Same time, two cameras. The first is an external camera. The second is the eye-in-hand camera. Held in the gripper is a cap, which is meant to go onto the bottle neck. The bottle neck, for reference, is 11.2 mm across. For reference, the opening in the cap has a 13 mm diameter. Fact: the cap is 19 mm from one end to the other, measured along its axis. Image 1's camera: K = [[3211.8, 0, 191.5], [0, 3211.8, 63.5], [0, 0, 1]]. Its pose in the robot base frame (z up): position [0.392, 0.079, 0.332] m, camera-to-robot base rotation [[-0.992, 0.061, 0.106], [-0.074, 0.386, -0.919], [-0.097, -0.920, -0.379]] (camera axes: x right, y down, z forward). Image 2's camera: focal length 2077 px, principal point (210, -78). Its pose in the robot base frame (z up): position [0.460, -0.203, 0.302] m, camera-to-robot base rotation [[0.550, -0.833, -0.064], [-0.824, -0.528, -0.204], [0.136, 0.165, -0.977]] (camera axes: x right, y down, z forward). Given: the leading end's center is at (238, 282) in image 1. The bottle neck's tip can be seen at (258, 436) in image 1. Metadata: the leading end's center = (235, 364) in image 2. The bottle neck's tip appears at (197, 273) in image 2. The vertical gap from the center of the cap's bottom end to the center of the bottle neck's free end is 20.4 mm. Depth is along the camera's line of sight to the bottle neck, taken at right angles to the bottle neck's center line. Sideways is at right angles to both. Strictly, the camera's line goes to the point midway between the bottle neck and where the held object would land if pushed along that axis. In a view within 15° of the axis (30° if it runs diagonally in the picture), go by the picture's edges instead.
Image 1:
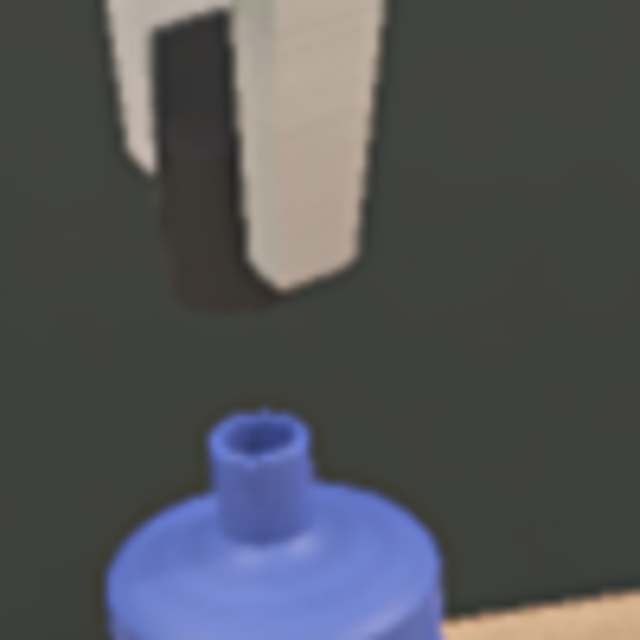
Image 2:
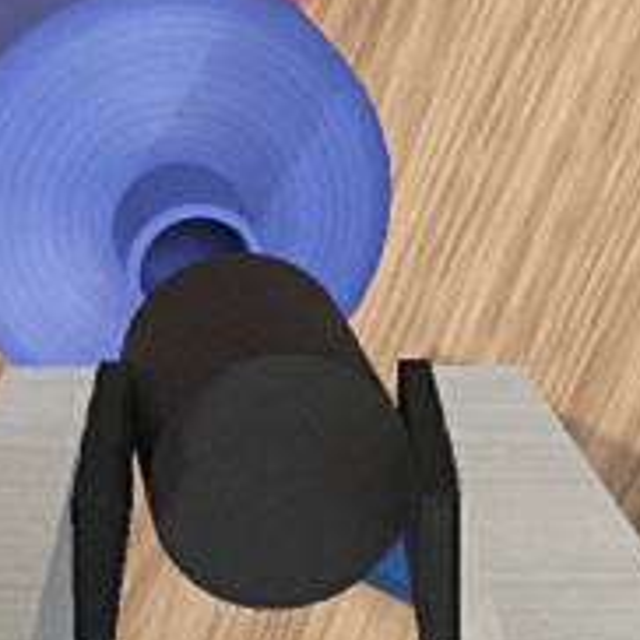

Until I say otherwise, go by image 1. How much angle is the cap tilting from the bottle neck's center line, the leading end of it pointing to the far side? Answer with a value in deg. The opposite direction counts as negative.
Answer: 0

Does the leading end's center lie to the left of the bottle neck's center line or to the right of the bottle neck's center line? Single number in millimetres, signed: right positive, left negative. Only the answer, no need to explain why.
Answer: 0

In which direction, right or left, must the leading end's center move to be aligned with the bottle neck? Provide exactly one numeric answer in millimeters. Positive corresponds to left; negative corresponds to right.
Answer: 0

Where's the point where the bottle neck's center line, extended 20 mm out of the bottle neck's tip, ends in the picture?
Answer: (242, 283)

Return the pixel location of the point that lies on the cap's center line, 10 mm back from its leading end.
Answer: (230, 203)

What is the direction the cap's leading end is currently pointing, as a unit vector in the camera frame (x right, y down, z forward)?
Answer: [0.10, 0.92, 0.38]

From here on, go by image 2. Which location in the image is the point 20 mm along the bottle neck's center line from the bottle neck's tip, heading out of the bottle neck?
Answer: (235, 369)

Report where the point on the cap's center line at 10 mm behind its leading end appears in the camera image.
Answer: (258, 422)

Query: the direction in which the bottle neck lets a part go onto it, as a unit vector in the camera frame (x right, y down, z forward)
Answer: [-0.14, -0.17, 0.98]

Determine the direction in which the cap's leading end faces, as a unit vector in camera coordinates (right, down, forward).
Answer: [-0.13, -0.16, 0.98]

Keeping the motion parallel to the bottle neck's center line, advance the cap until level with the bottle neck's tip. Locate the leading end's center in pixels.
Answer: (197, 266)

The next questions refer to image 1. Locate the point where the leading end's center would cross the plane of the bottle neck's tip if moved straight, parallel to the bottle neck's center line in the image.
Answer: (254, 438)
